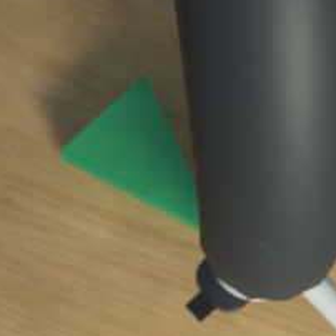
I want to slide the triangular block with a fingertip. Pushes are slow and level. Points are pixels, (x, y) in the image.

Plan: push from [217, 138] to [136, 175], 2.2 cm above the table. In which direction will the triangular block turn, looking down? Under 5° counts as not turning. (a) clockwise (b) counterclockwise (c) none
a
